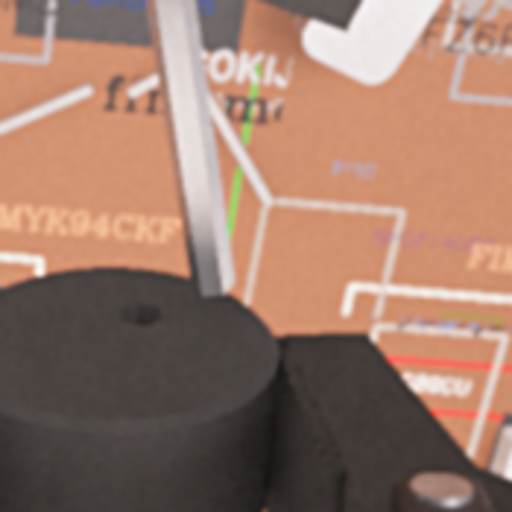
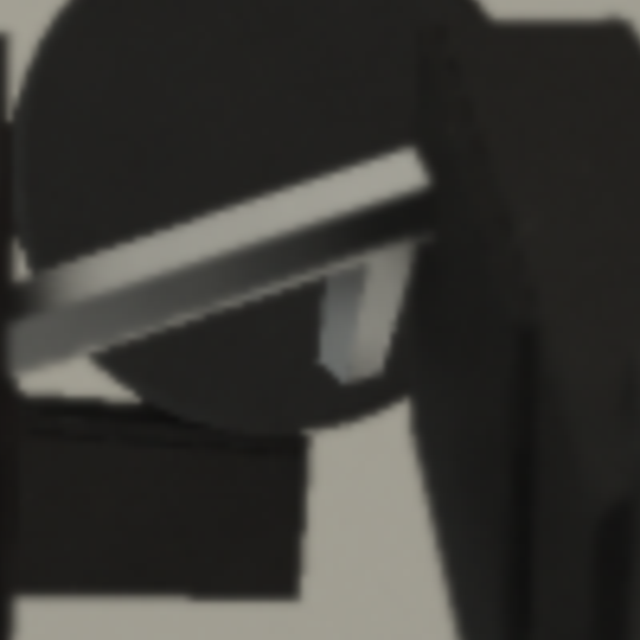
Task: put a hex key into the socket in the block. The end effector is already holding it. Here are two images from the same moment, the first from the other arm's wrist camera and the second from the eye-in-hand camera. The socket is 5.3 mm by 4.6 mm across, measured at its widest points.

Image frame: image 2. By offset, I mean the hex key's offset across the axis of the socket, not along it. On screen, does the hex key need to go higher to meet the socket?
Yes
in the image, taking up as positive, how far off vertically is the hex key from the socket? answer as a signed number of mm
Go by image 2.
-7.7 mm
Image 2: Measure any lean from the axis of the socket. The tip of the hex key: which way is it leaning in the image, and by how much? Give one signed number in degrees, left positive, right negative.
-3°
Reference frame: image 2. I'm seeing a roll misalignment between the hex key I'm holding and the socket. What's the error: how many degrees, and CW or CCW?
17° CCW
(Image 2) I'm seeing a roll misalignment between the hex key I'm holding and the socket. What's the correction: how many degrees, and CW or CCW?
17° CW
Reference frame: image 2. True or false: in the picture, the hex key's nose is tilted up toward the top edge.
False
